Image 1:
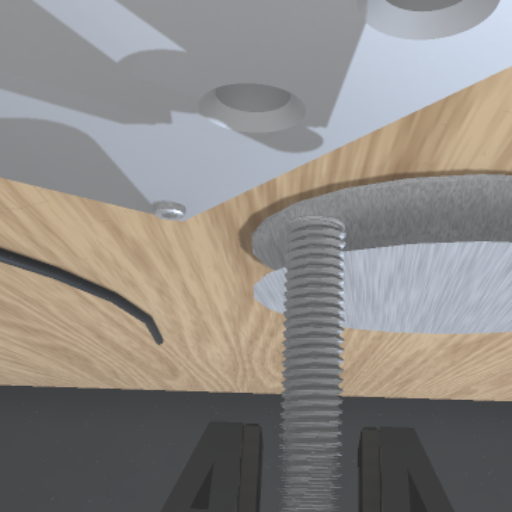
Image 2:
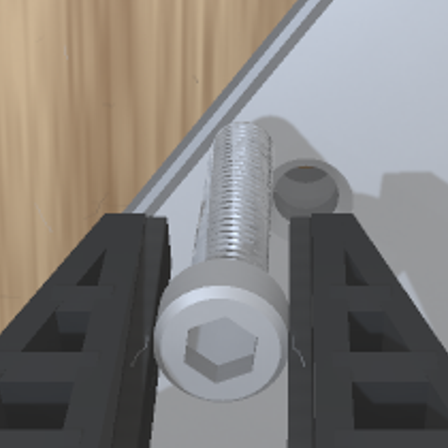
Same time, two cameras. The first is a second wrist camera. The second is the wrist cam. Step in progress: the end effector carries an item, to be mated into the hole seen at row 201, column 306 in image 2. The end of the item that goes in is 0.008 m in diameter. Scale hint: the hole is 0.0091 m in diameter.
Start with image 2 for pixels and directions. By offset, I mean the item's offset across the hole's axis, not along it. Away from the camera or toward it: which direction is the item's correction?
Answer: Away from the camera.
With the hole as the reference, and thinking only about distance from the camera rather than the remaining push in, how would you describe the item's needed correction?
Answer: Further from the camera
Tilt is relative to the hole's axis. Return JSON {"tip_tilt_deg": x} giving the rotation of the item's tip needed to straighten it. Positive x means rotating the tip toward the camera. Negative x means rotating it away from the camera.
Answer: {"tip_tilt_deg": -2}
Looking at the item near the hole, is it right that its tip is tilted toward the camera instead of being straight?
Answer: Yes
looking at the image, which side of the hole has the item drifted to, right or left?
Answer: left
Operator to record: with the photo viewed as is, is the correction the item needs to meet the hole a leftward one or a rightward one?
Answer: Rightward
